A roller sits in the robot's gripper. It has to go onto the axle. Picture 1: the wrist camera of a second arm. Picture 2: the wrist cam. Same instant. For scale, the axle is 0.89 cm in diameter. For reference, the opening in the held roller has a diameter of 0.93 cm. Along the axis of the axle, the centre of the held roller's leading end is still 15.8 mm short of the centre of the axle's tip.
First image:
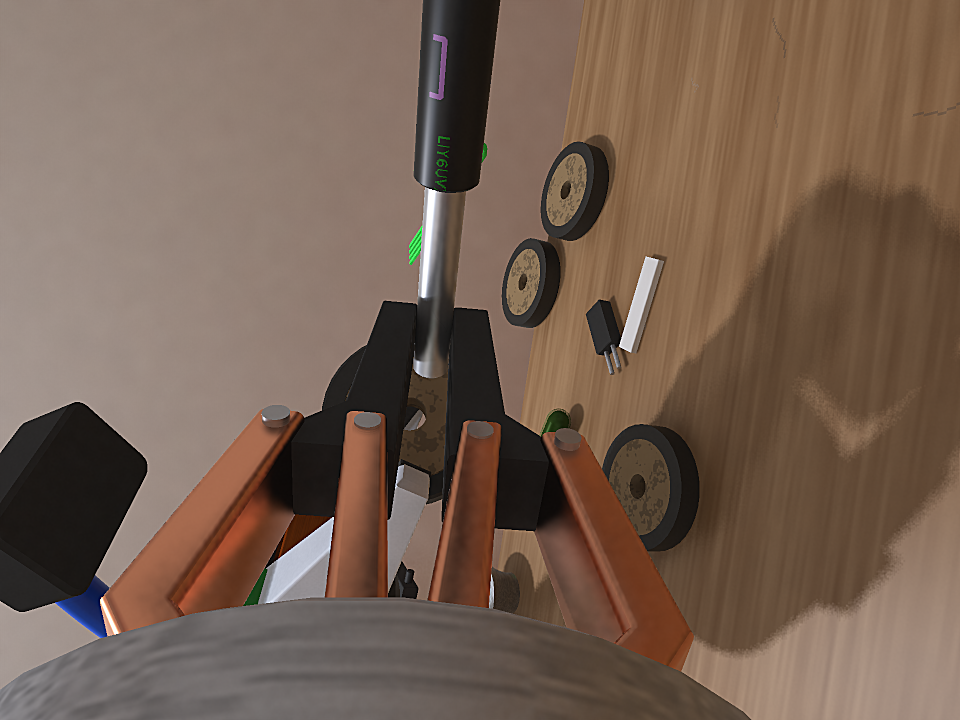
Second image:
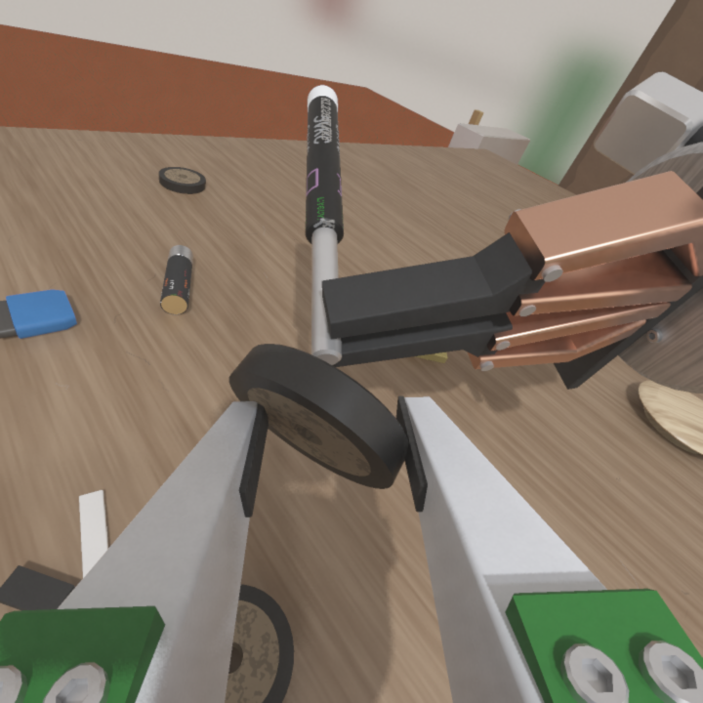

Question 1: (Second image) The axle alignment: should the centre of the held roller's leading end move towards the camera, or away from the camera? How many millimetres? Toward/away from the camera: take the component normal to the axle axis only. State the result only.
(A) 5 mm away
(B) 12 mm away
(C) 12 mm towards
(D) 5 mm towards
A

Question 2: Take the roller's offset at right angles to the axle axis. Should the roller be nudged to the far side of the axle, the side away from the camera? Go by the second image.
Yes

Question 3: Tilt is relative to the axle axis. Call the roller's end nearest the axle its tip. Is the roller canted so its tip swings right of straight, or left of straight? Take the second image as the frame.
Right

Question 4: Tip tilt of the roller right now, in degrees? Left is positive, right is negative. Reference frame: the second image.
-32.6°
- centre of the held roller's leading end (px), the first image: [409, 413]
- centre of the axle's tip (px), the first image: [430, 369]
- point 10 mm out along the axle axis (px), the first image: [427, 399]
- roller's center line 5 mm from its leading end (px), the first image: [409, 418]
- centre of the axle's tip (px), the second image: [326, 360]
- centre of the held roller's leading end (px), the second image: [326, 404]
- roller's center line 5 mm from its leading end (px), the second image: [316, 420]
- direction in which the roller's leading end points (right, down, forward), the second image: [0.51, -0.73, 0.45]
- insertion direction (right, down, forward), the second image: [-0.03, -0.86, 0.52]
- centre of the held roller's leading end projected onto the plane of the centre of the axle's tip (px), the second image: [325, 352]
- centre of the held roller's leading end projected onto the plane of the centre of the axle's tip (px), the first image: [412, 368]

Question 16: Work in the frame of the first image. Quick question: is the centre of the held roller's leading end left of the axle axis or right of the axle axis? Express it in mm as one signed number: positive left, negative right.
5

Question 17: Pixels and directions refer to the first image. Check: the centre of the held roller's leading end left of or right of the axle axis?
left

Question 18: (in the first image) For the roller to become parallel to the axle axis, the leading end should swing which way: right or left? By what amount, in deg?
0.4 deg right
